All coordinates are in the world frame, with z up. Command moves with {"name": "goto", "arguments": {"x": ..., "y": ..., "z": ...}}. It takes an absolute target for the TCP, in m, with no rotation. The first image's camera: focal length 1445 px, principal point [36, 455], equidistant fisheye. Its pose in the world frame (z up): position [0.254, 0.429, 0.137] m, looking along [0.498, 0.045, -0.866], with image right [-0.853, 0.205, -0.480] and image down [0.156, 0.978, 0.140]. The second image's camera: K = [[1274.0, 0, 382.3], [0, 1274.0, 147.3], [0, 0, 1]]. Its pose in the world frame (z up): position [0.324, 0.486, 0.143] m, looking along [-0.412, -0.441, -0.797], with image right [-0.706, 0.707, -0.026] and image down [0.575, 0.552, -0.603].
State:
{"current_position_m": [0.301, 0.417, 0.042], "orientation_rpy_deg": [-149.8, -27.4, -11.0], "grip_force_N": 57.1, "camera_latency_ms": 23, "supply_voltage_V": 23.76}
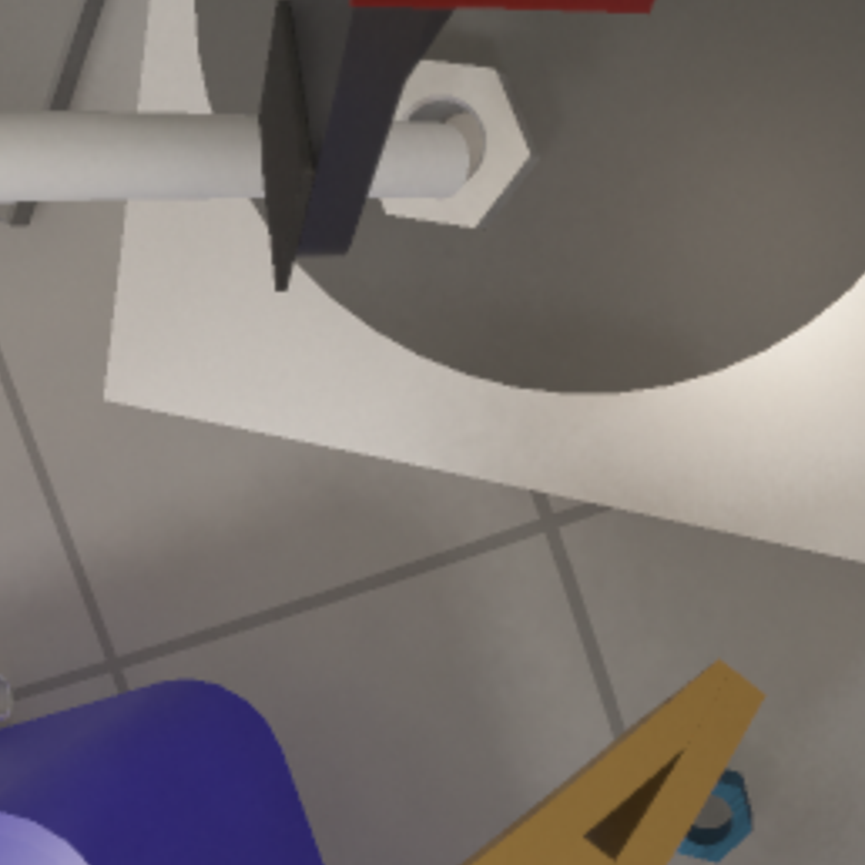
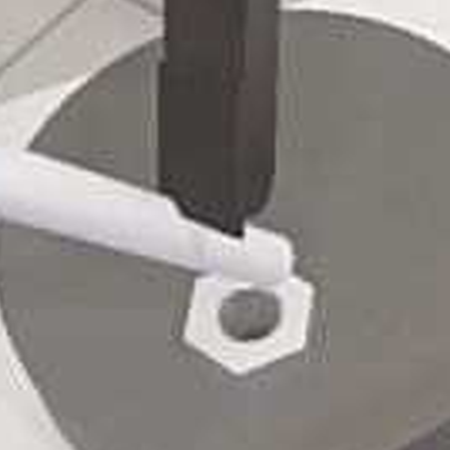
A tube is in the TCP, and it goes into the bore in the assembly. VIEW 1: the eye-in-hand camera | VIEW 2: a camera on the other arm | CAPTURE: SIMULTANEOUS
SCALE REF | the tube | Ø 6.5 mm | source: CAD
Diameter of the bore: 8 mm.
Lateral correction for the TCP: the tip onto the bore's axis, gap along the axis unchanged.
{"name": "goto", "arguments": {"x": 0.303, "y": 0.414, "z": 0.042}}
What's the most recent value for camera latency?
23 ms
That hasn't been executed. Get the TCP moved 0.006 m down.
{"name": "goto", "arguments": {"x": 0.301, "y": 0.417, "z": 0.036}}
